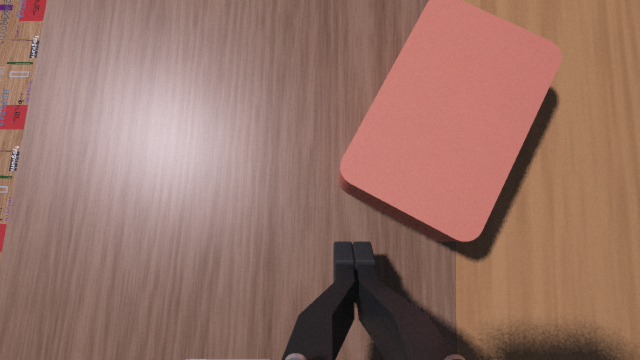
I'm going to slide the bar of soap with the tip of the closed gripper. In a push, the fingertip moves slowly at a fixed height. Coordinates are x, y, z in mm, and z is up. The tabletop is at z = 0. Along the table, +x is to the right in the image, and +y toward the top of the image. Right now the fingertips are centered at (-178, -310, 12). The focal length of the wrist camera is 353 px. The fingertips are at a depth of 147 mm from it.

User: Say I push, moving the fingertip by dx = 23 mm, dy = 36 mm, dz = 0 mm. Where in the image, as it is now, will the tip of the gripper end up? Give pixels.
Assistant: (404, 176)

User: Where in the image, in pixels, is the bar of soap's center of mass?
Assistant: (442, 121)

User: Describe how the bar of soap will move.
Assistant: It slides along with almost no turn.

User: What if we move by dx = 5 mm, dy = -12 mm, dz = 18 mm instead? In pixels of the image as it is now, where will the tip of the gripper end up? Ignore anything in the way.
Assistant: (369, 297)

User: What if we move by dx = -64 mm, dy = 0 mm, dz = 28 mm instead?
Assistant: (171, 266)
